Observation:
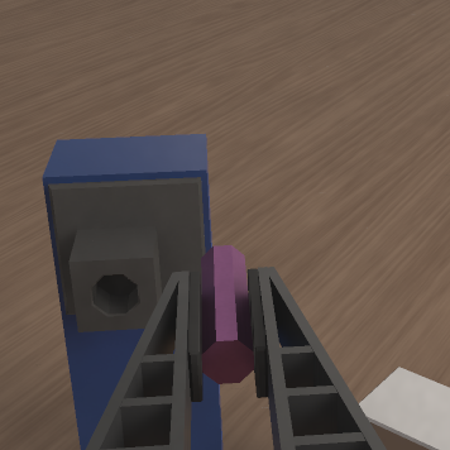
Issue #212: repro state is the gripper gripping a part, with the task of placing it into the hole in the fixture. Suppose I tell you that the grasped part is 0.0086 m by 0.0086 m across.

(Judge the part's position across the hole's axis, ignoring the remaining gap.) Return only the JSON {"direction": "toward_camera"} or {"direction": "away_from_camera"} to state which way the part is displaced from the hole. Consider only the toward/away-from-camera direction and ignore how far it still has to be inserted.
{"direction": "toward_camera"}

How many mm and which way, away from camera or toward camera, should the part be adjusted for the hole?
18.1 mm away from the camera.

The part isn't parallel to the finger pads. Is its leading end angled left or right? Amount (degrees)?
0°

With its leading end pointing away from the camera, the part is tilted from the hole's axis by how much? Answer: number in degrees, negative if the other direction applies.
0

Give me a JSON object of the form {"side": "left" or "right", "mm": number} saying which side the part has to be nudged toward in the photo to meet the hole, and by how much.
{"side": "left", "mm": 22.0}

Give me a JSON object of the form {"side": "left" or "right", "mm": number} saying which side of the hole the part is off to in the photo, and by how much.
{"side": "right", "mm": 22.0}
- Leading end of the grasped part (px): x=223, y=264
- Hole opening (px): x=115, y=295
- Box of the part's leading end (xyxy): [201, 245, 245, 283]
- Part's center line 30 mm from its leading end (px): x=227, y=351
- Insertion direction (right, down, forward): [-0.09, -0.43, 0.90]
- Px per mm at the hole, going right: 4.6
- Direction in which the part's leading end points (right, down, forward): [-0.09, -0.43, 0.90]
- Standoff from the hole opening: 15.7 mm
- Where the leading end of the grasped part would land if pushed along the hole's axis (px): x=221, y=228
